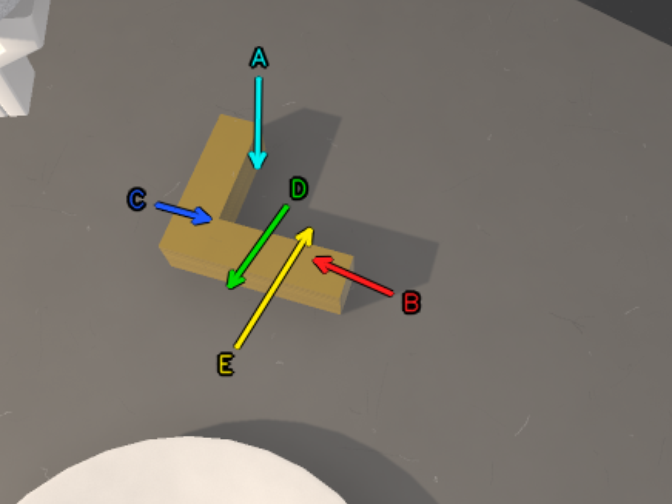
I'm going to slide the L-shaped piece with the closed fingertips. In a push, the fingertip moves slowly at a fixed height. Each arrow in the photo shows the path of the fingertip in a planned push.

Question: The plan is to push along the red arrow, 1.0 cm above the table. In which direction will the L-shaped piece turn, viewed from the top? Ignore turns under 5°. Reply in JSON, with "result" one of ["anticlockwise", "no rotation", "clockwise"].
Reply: {"result": "no rotation"}
